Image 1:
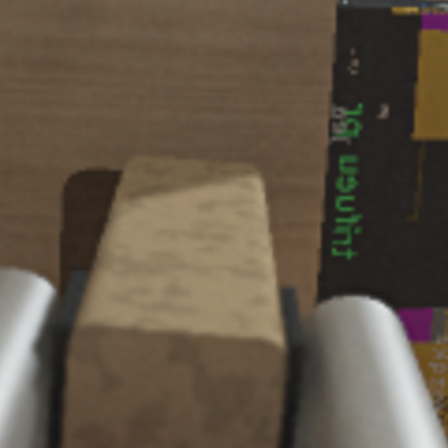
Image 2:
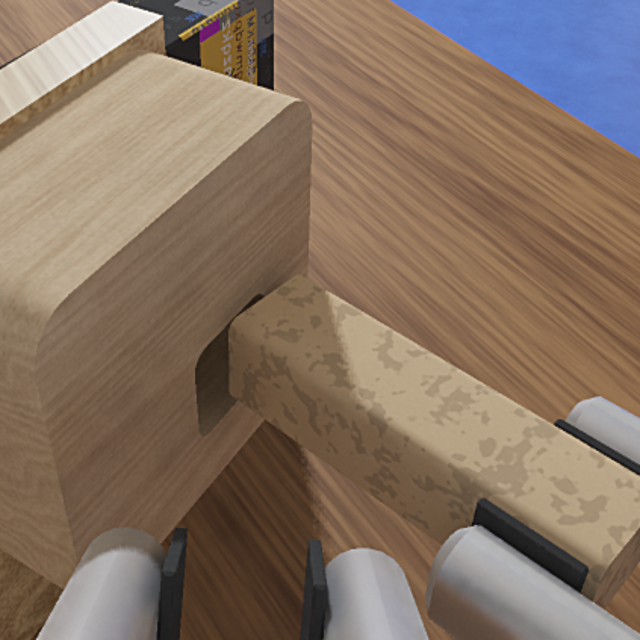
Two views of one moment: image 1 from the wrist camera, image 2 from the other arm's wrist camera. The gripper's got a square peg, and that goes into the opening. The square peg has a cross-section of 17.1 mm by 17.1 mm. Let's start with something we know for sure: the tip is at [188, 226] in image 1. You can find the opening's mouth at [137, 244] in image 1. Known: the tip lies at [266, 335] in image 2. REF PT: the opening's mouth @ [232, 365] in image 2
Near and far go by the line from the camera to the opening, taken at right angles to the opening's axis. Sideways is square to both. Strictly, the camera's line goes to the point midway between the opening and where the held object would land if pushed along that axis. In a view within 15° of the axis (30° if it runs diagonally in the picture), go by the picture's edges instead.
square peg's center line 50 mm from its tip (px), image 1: [176, 373]
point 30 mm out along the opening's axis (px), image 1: [172, 324]
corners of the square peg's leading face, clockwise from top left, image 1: [124, 154], [263, 165], [251, 295], [115, 284]
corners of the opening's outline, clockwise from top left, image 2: [264, 285], [265, 369], [200, 444], [193, 359]
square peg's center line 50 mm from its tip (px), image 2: [538, 513]
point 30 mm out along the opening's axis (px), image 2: [400, 444]
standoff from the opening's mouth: 3 mm
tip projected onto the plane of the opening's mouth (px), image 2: [251, 329]
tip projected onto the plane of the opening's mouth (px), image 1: [185, 220]

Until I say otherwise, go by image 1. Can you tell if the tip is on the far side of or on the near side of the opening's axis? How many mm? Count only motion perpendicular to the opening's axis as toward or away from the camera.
0 mm

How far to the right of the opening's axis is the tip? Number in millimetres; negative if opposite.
7

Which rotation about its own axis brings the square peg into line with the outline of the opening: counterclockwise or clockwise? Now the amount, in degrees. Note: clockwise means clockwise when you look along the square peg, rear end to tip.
counterclockwise, 2 degrees

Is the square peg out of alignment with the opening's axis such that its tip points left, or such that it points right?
right

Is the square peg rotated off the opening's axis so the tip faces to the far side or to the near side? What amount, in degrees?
far side, 5 degrees

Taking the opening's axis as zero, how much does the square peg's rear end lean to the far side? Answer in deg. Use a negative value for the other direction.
-5
